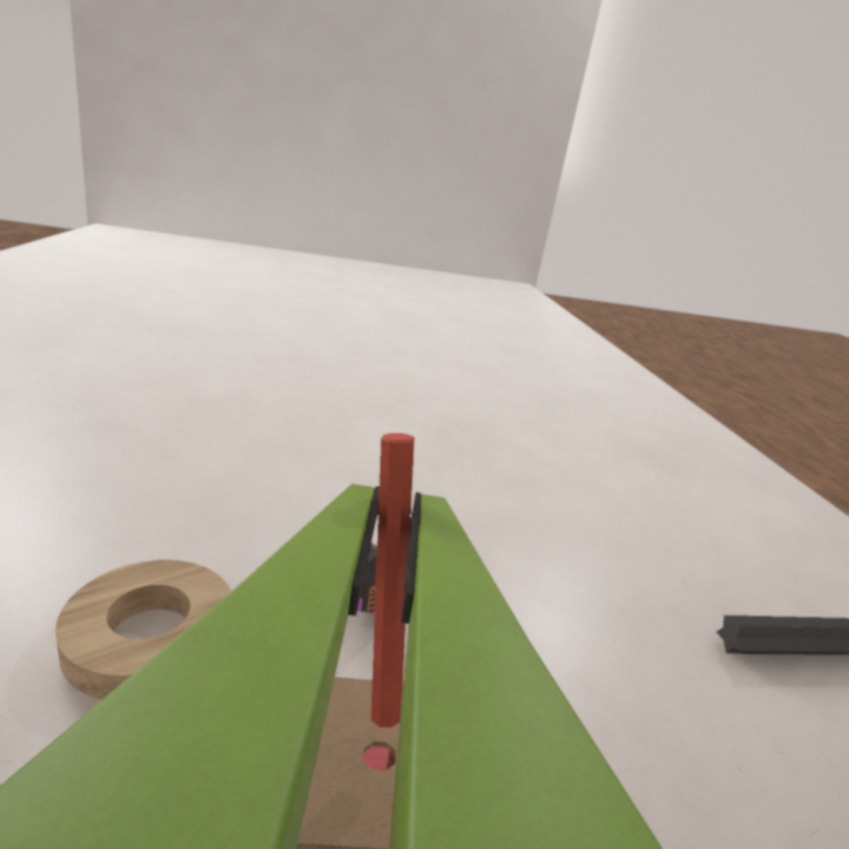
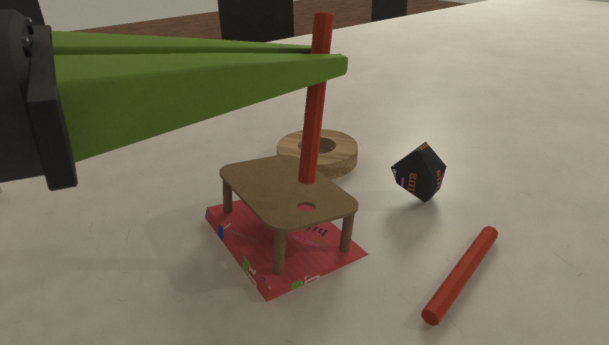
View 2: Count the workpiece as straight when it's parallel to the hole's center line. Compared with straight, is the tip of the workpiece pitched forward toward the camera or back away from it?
The tip is pitched forward toward the camera.
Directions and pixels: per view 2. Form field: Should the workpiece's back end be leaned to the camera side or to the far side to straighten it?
The back end should be leaned 7° to the camera side.
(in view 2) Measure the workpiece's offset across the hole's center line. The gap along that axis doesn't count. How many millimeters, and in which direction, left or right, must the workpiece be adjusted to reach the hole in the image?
1 mm, right
